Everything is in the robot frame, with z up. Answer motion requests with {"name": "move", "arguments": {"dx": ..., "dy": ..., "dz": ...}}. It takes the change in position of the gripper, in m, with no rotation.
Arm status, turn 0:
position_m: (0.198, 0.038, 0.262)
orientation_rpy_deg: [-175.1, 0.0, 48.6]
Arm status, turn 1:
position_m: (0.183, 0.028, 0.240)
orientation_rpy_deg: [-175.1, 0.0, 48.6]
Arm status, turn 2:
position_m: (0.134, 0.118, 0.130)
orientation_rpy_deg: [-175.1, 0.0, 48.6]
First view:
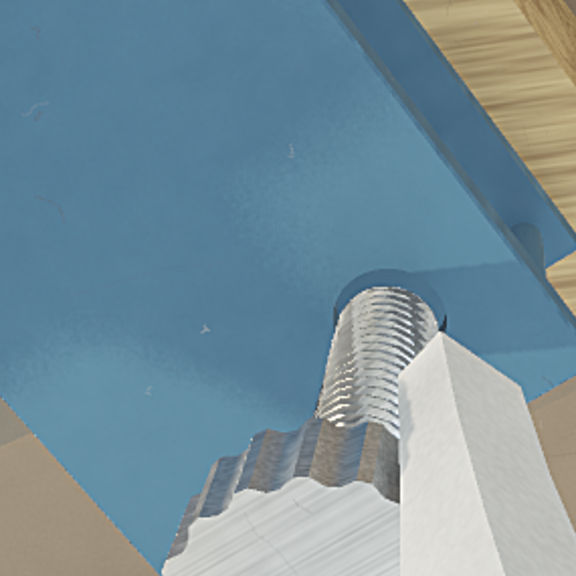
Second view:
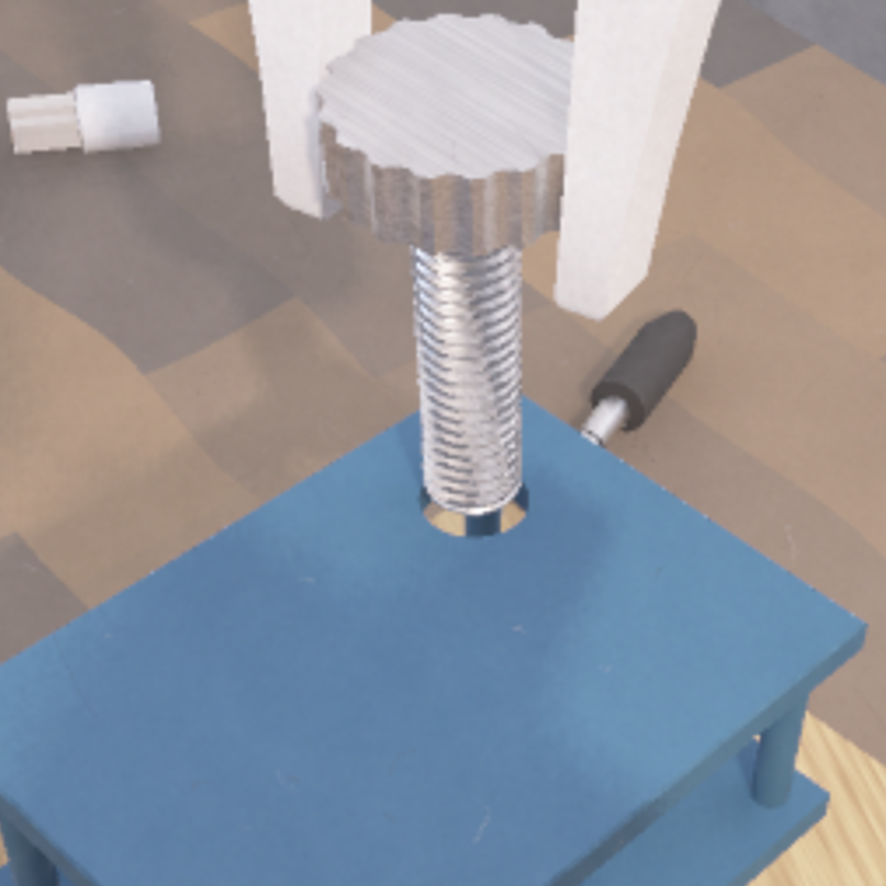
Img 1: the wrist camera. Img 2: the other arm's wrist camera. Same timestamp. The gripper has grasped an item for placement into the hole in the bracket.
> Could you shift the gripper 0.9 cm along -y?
{"name": "move", "arguments": {"dx": 0.000, "dy": -0.009, "dz": 0.000}}
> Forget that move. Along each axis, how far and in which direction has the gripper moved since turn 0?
(-0.064, 0.080, -0.132)
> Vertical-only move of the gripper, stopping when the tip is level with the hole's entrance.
{"name": "move", "arguments": {"dx": 0.000, "dy": 0.000, "dz": -0.003}}
